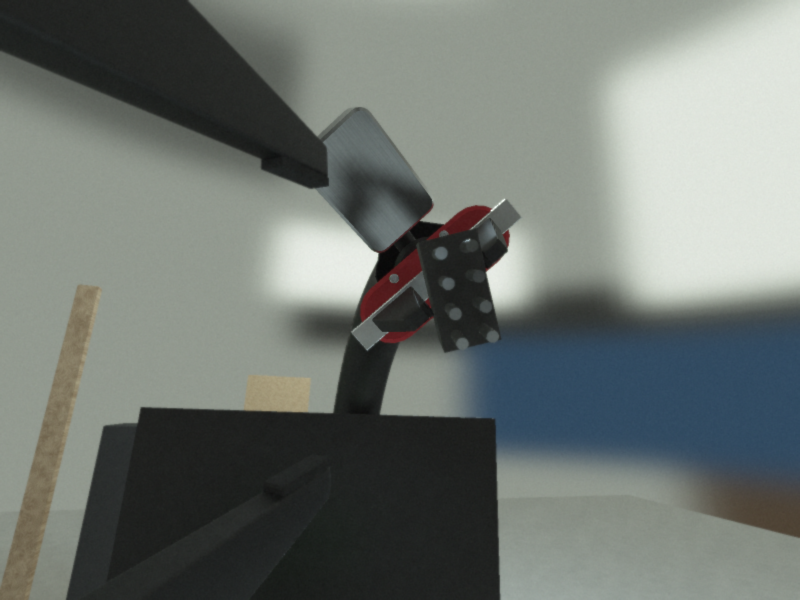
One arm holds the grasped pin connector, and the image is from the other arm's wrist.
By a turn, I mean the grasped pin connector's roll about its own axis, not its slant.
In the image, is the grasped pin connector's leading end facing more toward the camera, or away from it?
Toward

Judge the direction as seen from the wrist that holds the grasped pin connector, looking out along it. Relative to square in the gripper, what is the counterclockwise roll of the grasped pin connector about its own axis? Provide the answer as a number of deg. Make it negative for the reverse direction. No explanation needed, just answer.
+27.2
